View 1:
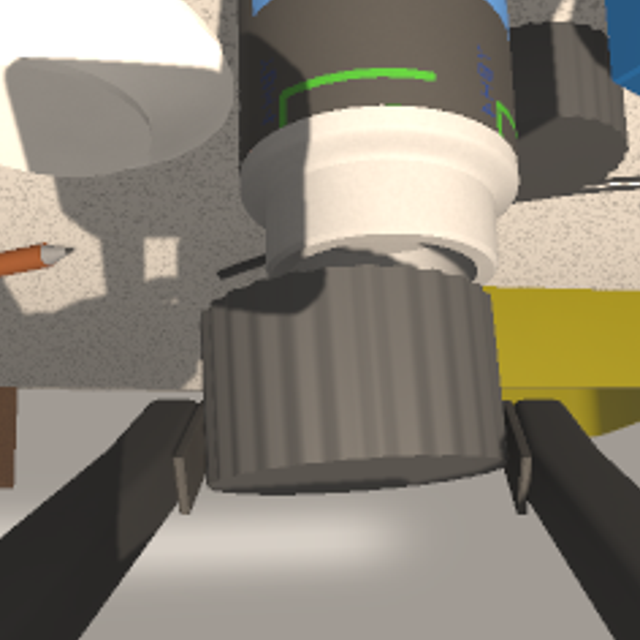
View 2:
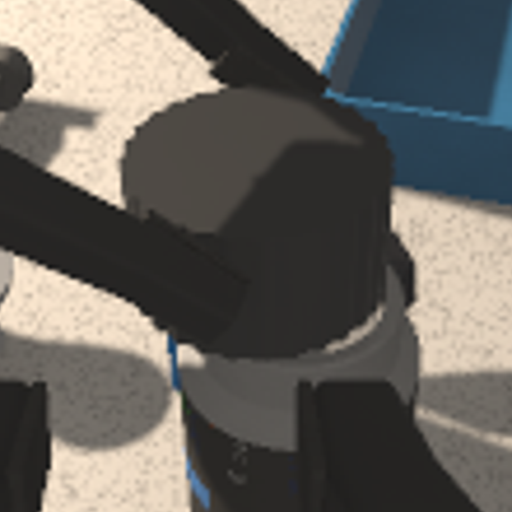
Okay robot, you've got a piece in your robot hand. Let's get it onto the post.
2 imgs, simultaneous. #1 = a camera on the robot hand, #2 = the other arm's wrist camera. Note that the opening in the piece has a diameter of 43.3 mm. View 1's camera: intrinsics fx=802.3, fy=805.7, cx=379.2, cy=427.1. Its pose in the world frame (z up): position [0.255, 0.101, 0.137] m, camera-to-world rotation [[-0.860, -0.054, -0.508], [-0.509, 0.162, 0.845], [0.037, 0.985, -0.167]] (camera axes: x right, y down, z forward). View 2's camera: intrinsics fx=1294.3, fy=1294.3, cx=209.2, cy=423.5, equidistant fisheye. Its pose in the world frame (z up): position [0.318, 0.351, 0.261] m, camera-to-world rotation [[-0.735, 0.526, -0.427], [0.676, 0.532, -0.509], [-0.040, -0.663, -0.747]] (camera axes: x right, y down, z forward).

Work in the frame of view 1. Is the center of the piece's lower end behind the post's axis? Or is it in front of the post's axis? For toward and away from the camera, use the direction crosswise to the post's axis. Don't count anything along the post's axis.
in front
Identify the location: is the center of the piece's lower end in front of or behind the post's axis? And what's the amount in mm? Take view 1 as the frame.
6.8 mm in front
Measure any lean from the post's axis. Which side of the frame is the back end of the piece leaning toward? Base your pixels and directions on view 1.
Right
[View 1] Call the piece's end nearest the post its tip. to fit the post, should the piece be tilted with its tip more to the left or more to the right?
right
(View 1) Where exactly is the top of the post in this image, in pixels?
(382, 278)
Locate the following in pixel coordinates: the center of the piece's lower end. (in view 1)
(347, 318)
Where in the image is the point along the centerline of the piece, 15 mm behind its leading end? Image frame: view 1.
(353, 405)
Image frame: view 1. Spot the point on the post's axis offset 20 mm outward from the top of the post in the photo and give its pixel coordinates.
(387, 387)
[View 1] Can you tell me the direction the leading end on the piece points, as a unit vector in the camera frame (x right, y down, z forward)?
[-0.08, -0.98, 0.17]
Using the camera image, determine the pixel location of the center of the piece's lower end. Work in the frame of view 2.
(257, 273)
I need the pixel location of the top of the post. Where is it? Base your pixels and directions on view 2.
(300, 293)
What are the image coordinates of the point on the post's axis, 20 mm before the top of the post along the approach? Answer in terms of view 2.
(300, 215)
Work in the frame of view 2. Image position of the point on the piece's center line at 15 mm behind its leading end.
(257, 211)
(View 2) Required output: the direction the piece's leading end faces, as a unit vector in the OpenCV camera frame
[0.03, 0.69, 0.72]
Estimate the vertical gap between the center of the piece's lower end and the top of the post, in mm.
9.4
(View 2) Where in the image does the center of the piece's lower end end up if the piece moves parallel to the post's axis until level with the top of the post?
(258, 309)
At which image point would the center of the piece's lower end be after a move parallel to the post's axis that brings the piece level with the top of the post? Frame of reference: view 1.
(345, 266)
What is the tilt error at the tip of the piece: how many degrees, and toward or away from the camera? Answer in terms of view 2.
2° toward the camera
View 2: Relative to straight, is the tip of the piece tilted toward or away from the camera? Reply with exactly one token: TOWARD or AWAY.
TOWARD
